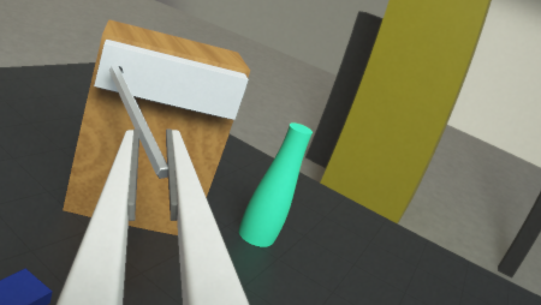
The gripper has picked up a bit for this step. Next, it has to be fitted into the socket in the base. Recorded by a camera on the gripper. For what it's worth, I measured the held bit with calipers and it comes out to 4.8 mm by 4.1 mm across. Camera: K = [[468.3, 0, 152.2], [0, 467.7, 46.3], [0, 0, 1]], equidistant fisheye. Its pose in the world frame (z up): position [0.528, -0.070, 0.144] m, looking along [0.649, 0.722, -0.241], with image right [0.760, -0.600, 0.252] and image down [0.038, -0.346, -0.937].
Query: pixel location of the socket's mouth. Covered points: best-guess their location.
(117, 71)
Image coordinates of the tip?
(114, 69)
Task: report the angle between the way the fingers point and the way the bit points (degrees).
19
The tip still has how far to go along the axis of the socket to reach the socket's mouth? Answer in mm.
3.2 mm
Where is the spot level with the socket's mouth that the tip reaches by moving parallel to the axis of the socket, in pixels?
(114, 67)
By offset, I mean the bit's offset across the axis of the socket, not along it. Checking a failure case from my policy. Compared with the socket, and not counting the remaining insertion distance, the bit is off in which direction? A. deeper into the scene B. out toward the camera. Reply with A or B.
B
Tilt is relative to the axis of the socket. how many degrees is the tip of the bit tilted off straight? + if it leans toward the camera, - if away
+6°
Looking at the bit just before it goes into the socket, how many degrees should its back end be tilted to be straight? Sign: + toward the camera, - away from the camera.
+6°
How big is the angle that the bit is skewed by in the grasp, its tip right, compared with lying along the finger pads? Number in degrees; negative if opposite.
-16
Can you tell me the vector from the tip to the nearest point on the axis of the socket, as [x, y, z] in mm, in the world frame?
[1.2, -0.9, -1.5]
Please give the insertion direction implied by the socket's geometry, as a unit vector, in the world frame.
[0.62, 0.79, 0.00]
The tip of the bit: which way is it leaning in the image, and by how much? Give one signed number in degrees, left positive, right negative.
18°
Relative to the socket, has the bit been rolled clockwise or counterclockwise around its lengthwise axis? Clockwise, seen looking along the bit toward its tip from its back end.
counterclockwise
